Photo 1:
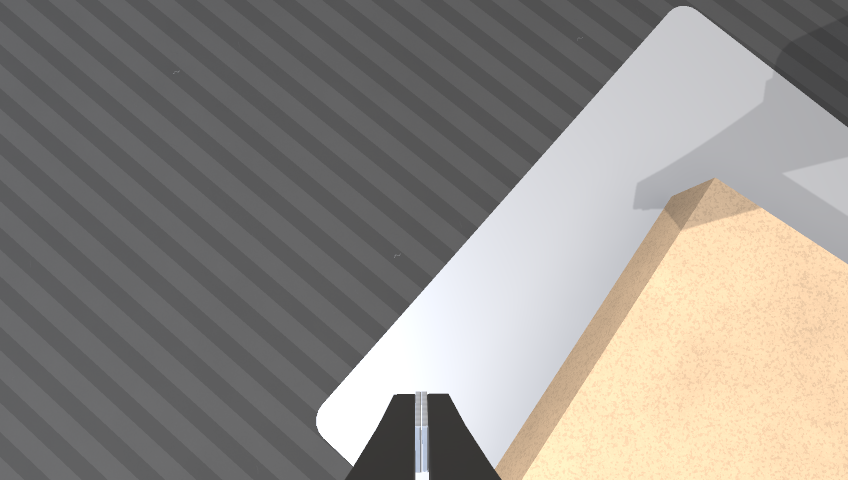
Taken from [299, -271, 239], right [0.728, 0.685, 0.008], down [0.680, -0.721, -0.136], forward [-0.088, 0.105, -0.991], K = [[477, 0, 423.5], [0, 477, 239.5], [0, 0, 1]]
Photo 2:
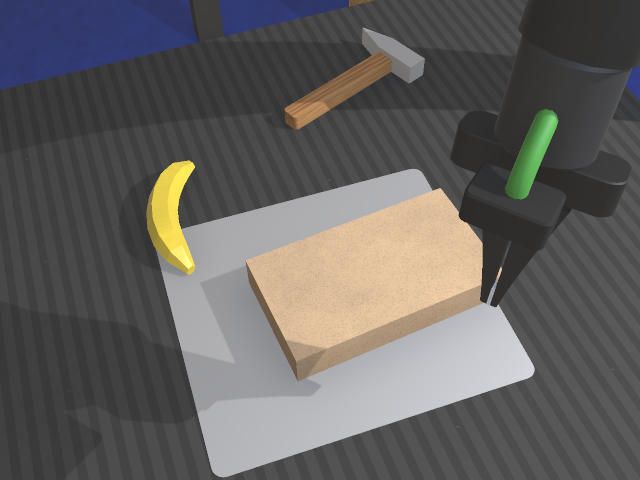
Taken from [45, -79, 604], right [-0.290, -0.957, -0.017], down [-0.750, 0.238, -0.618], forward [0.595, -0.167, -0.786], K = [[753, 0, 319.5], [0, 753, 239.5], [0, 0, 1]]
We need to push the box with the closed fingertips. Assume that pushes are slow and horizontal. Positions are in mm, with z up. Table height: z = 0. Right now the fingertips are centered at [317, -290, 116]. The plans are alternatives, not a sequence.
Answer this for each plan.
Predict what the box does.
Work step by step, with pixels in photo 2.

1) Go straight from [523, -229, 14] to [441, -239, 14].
Center of mass: [373, 278]
Path: [334, 211] to [369, 271]
Looking along the push, its line passes 1 mm left of the center of mass.
That leaves almost no lever to turn it.
Answer: It slides along with almost no turn.

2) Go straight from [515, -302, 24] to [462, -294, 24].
Center of mass: [373, 278]
Path: [404, 194] to [415, 234]
Looking along the push, its line passes 49 mm left of the center of mass.
Pushing on the left turns it clockwise.
Answer: It slides, and turns clockwise by about 15° (seen from above).
